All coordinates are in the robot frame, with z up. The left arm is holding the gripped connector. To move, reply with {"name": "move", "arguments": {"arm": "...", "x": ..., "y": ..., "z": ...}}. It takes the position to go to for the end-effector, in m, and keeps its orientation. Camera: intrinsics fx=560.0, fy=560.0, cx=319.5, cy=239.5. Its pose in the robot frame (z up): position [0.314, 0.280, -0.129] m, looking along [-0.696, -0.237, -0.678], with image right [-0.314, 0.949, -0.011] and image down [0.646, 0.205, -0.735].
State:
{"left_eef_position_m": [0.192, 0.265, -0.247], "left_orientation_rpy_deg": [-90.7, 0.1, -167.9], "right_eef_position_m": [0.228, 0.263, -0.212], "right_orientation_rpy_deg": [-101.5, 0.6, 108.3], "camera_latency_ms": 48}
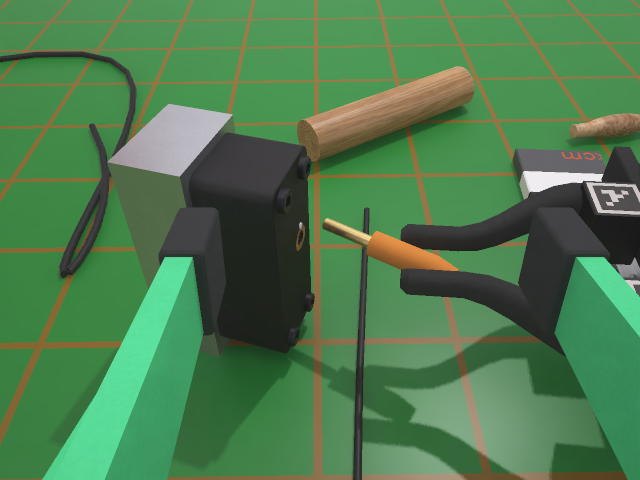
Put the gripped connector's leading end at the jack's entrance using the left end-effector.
{"name": "move", "arguments": {"arm": "left", "x": 0.203, "y": 0.261, "z": -0.245}}
